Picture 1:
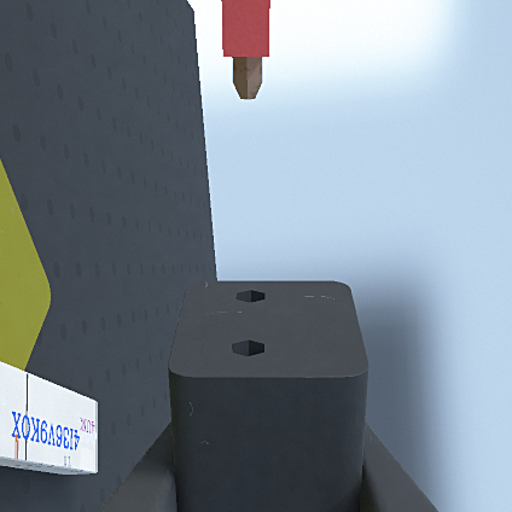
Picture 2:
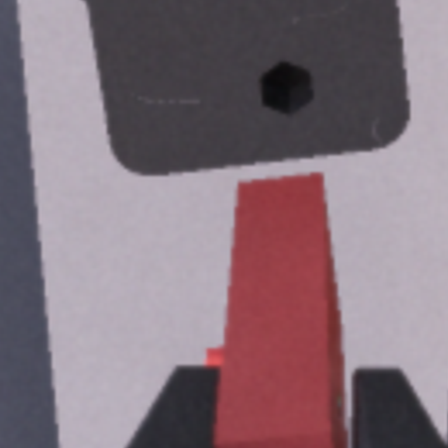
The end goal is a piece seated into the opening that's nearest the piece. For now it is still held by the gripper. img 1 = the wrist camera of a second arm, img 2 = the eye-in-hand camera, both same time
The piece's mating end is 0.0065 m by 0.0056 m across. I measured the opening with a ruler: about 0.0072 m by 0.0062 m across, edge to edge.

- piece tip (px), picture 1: x=247, y=97
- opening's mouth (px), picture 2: x=286, y=88
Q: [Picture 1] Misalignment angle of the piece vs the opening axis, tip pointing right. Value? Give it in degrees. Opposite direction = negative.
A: 0
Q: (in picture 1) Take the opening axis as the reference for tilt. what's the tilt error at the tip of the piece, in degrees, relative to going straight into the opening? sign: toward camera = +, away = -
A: -5°
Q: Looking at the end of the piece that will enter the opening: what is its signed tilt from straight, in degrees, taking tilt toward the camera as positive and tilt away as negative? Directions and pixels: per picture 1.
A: -5°
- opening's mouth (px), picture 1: x=250, y=296
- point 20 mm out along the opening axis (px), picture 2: x=287, y=149
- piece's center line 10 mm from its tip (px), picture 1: x=247, y=43
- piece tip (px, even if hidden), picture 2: x=291, y=226
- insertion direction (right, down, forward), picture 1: [0.00, 0.89, 0.46]
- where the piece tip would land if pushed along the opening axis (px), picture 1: x=250, y=296
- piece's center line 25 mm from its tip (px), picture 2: x=289, y=312
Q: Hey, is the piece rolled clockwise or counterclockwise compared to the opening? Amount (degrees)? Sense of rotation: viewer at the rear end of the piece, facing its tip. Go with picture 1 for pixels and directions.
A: 0°
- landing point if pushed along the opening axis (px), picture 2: x=287, y=88
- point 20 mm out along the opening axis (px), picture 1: x=249, y=205
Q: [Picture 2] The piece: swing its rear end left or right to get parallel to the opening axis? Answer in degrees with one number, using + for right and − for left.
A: 1
